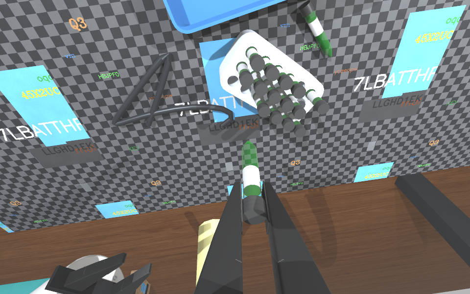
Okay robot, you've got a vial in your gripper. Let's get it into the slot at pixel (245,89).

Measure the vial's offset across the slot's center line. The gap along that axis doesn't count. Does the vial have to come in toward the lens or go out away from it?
out
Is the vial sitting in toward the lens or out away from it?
in
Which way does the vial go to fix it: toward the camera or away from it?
Away from the camera, 3.2 mm.
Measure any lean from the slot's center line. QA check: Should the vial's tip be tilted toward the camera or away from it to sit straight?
The tip should be tilted 3° toward the camera.
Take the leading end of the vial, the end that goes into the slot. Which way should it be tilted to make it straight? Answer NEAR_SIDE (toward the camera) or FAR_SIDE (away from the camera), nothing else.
NEAR_SIDE
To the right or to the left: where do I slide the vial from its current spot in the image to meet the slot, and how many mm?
To the right, 9.4 mm
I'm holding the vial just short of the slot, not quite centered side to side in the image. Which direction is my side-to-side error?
Leftward.
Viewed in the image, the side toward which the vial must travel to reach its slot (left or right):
Right
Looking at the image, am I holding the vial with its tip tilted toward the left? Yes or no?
No
